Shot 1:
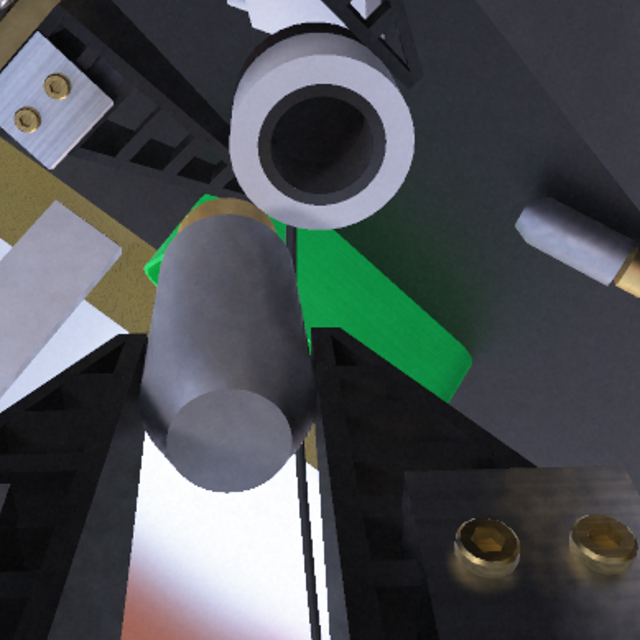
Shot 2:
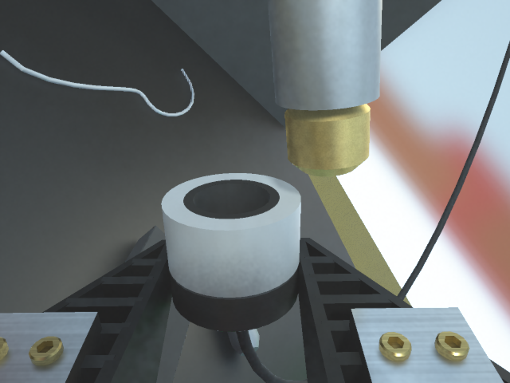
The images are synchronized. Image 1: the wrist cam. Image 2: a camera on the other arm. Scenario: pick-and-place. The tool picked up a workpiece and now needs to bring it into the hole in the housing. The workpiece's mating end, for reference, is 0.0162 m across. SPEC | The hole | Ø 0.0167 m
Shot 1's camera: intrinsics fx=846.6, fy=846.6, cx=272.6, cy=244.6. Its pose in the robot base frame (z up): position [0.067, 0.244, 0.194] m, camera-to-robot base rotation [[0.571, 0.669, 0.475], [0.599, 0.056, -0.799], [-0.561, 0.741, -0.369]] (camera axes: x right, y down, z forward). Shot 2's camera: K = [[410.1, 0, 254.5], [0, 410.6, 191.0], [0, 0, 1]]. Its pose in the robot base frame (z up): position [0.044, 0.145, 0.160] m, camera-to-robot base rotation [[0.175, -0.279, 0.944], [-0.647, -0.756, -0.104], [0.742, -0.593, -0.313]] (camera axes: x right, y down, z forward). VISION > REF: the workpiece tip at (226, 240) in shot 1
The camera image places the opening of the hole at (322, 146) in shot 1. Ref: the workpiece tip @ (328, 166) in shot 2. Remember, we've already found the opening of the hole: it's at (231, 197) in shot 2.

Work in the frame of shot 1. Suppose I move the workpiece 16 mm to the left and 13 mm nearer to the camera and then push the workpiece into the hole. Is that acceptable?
Not yet. That move goes the wrong way. Tilt the workpiece's rear end 3° to the left and 4° further from the camera, pivoting on its tip. Shift the workpiece 16 mm to the right and 13 mm nearer to the camera. Then guide it straight in.
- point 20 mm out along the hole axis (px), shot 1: (331, 195)
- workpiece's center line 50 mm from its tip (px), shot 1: (229, 419)
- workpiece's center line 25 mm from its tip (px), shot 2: (324, 36)
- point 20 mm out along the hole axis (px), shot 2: (227, 104)
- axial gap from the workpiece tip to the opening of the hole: 7 mm
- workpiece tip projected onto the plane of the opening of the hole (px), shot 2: (326, 199)
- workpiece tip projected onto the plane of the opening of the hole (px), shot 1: (228, 220)
